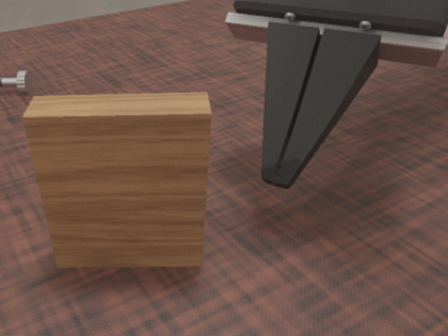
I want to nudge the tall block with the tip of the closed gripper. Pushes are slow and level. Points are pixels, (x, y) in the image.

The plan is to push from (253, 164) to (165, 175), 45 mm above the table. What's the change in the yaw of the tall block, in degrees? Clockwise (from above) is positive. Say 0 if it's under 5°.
0
